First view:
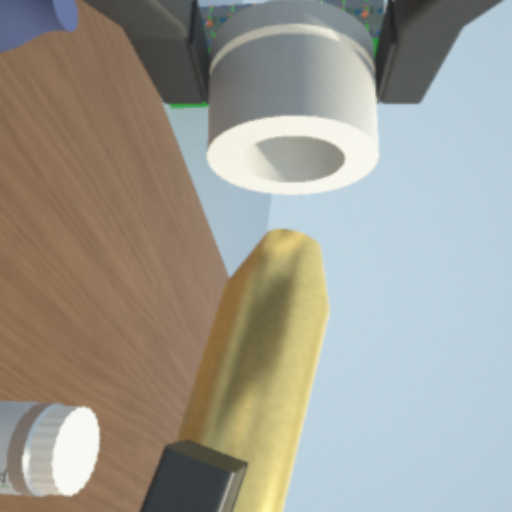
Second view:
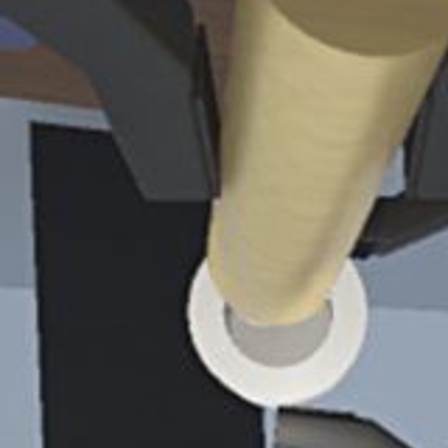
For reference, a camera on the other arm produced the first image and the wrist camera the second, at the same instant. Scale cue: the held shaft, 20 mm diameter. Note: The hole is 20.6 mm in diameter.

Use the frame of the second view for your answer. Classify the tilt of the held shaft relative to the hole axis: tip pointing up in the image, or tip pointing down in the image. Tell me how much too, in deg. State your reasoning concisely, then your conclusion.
Tip at [263, 295]
50 mm back along its center line: [318, 104]
If it were straight, that would be at [235, 208]
The difference has a component of 112.1 px up in the image
At about 9.51 px/mm, that's 112.1 / 9.51 = 11.8 mm
Its back end leans asin(11.8 / 50) = 14° that way, so its tip points down in the image
=> 14° down
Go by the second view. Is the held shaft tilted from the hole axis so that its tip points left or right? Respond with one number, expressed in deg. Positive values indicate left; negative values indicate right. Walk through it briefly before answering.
Tip at [263, 295]
50 mm back along its center line: [318, 104]
If it were straight, that would be at [235, 208]
The difference has a component of 82.3 px right
At about 9.28 px/mm, that's 82.3 / 9.28 = 8.9 mm
Its back end leans asin(8.9 / 50) = 10° that way, so its tip points left
=> +10
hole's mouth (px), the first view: [292, 161]
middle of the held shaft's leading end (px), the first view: [292, 243]
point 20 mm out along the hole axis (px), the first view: [293, 260]
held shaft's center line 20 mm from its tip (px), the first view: [265, 340]
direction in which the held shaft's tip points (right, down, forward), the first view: [0.25, -0.91, 0.34]
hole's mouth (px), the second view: [278, 312]
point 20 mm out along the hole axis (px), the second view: [273, 292]
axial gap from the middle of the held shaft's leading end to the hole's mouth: 16.2 mm
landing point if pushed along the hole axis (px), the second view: [268, 311]
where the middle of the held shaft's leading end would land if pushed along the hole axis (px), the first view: [292, 165]
